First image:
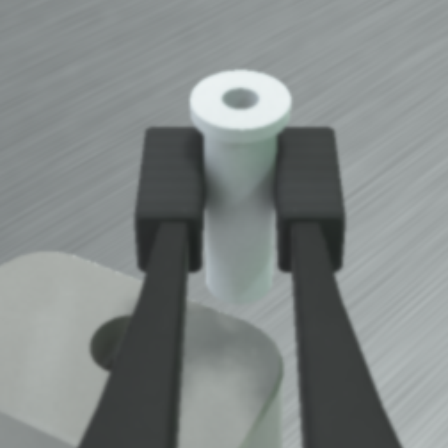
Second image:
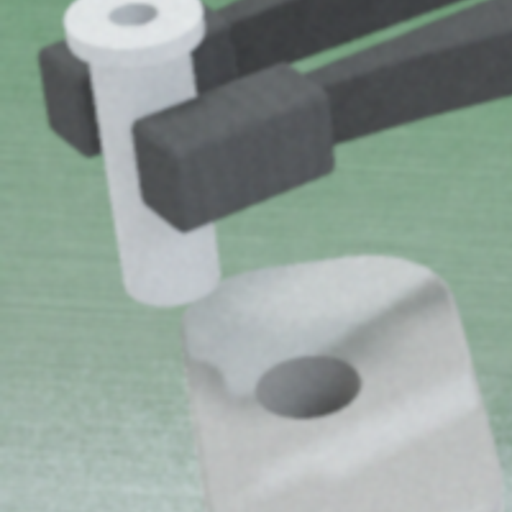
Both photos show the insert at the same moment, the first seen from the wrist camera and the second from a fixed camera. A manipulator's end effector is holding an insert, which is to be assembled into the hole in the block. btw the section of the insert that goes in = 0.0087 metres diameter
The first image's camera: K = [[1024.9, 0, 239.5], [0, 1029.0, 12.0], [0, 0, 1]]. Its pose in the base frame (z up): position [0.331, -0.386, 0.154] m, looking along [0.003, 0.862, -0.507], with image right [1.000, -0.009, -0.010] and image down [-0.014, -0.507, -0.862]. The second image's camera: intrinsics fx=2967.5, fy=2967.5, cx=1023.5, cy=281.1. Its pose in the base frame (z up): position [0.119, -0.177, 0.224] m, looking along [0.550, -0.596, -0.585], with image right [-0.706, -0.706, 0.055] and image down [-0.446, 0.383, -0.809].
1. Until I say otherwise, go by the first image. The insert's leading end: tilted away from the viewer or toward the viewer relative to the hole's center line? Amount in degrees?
0 deg
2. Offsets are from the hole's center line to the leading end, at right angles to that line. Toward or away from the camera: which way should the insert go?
Toward the camera
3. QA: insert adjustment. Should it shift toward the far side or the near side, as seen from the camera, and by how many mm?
Near side, 3.4 mm
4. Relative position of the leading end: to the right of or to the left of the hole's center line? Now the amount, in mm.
right, 15.1 mm
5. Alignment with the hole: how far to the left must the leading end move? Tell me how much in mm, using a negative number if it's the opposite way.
15.1
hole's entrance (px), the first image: [127, 343]
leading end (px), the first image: [239, 279]
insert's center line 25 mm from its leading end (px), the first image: [240, 125]
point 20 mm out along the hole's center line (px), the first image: [116, 227]
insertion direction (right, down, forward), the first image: [0.01, 0.86, 0.51]
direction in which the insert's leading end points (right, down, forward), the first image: [-0.01, 0.86, 0.51]
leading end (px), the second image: [172, 279]
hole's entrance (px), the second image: [308, 387]
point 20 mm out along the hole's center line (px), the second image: [289, 212]
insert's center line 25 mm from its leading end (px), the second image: [139, 52]
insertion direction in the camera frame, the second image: [-0.06, 0.81, 0.59]
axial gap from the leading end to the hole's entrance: 6.6 mm
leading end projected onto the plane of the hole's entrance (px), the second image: [180, 334]
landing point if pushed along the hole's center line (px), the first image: [239, 315]
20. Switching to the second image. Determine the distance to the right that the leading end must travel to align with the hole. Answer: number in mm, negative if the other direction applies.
11.1
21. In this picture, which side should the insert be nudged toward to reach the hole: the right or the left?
It should be nudged toward the right.
